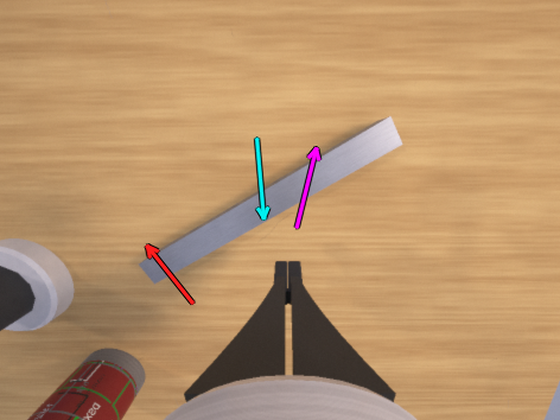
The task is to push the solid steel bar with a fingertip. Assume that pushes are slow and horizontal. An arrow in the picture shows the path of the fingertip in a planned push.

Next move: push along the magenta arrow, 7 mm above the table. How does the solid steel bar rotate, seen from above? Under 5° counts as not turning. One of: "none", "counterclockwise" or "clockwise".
counterclockwise
